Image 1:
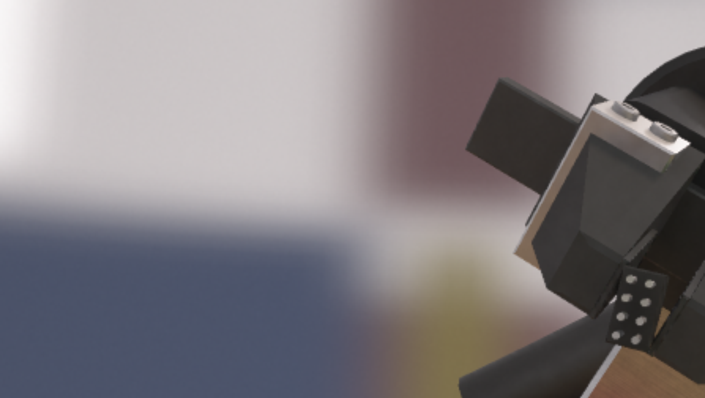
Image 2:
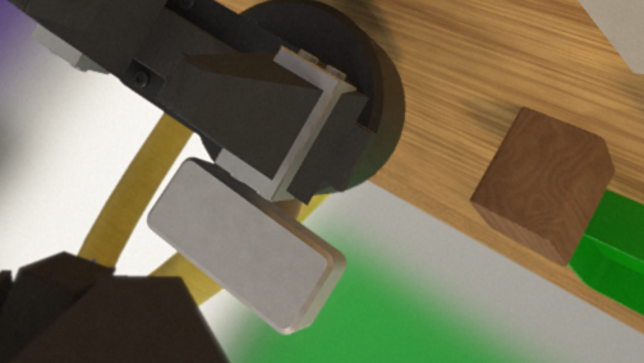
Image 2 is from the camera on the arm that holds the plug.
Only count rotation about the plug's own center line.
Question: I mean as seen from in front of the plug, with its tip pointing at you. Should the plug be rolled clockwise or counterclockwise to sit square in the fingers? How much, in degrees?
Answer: 18° clockwise
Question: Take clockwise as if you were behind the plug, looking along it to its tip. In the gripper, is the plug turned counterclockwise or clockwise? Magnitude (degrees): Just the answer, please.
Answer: 18° clockwise
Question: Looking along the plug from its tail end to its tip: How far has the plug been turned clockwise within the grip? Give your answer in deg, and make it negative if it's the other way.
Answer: 18
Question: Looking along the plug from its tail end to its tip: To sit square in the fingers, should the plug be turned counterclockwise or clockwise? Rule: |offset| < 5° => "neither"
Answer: counterclockwise
